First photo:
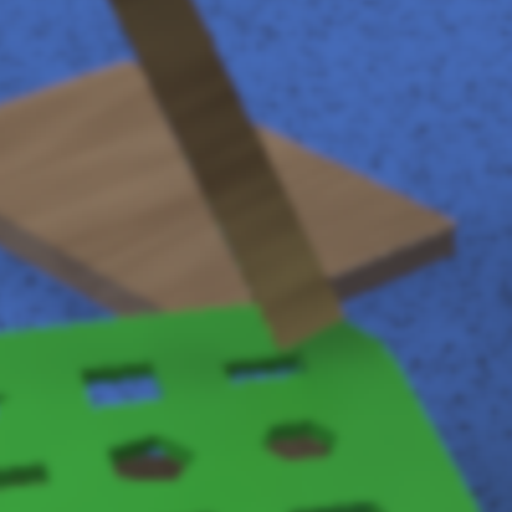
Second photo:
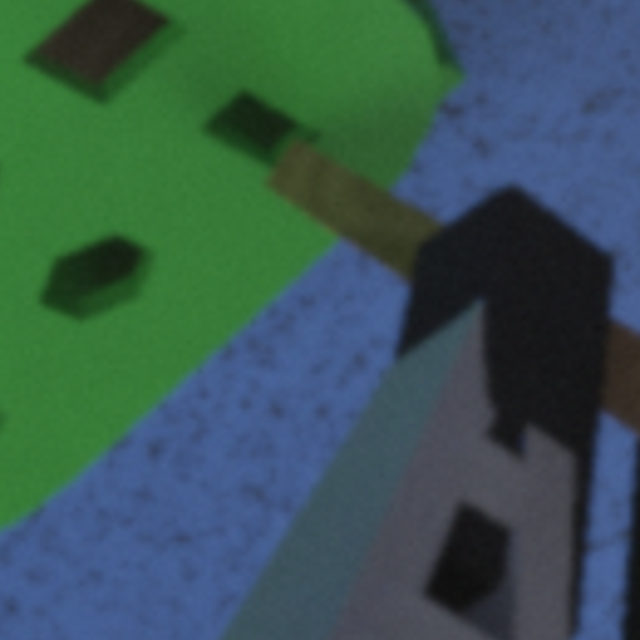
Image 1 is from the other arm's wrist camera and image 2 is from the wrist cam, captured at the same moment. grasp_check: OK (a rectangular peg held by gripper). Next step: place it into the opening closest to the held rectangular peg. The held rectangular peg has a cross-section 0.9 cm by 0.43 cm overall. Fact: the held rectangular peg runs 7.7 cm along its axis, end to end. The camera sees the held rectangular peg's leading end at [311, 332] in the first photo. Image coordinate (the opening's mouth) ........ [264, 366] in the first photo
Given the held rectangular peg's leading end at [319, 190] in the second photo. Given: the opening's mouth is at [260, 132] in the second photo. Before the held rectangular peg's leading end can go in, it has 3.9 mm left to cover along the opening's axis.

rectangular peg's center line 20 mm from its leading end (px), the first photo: [239, 184]
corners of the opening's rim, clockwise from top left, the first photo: [223, 361], [296, 353], [305, 371], [232, 380]
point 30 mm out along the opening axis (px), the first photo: [263, 140]
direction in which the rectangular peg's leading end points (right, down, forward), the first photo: [0.44, 0.85, 0.27]
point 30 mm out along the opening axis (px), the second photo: [358, 425]
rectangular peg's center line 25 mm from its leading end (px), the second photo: [425, 255]
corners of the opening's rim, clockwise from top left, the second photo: [201, 130], [243, 91], [317, 134], [276, 171]
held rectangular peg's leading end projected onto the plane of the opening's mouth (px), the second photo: [308, 157]
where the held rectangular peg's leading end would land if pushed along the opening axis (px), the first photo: [310, 360]

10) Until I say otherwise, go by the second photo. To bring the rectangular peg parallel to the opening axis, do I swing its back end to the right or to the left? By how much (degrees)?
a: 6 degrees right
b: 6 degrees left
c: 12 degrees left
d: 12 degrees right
c

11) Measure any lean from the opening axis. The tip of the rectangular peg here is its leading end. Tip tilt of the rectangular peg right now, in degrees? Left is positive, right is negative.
+12°

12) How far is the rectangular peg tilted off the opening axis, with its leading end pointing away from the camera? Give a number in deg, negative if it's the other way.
32

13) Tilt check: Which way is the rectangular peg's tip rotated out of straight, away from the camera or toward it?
The tip is rotated 32° away from the camera.

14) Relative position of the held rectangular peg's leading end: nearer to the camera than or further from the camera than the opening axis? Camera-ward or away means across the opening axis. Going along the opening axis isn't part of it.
further

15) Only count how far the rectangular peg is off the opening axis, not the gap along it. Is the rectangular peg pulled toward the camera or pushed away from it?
pushed

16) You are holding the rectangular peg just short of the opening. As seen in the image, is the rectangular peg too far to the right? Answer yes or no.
Yes

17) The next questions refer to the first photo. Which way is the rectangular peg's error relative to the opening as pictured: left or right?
Right

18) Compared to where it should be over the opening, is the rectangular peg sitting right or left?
right

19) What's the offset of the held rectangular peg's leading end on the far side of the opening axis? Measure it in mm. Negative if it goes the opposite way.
1.6

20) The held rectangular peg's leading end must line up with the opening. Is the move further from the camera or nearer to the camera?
nearer
